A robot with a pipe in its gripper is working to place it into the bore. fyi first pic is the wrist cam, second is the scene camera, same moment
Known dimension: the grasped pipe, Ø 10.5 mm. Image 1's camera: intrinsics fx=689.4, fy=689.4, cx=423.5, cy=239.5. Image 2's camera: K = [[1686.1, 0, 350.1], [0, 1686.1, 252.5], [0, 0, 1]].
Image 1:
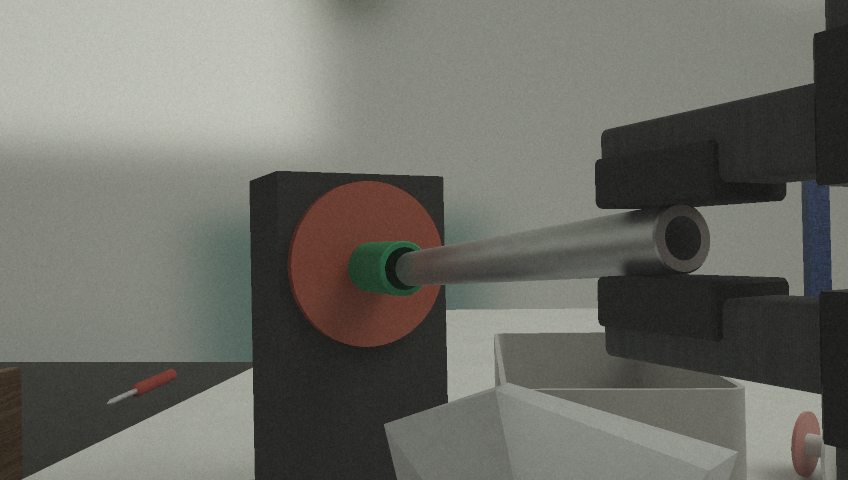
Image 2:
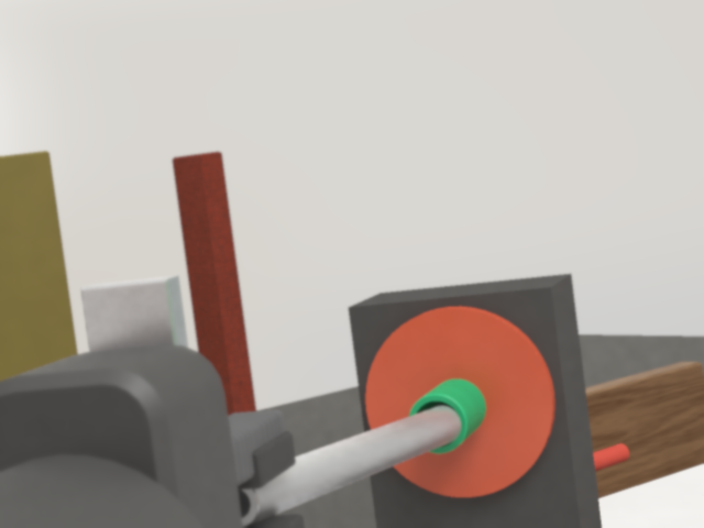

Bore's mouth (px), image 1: [404, 268]
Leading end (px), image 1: [411, 269]
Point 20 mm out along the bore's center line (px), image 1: [436, 270]
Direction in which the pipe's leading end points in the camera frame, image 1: [-0.35, 0.08, 0.93]
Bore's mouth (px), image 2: [437, 424]
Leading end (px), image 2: [443, 424]
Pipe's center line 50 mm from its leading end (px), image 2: [370, 452]
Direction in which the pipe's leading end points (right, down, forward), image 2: [0.42, -0.05, 0.91]
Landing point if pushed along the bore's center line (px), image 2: [444, 424]
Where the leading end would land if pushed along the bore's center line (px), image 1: [410, 269]
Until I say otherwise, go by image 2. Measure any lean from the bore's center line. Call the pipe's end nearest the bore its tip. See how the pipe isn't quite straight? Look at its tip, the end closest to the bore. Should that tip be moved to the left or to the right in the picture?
Left
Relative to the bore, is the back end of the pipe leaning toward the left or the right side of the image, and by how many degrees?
Toward the left side, 8 degrees
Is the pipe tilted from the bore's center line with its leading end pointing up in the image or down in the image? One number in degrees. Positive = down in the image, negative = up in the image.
3
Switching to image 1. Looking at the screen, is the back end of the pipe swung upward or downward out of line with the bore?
upward
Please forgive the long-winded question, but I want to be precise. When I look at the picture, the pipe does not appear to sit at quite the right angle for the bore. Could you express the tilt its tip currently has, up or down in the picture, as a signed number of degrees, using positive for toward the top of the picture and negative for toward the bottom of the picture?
-3°
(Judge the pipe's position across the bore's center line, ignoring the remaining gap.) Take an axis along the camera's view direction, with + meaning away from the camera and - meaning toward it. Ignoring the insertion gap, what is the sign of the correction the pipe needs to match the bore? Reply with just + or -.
-
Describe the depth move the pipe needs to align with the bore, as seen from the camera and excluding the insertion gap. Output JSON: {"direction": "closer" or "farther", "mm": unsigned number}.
{"direction": "closer", "mm": 2}
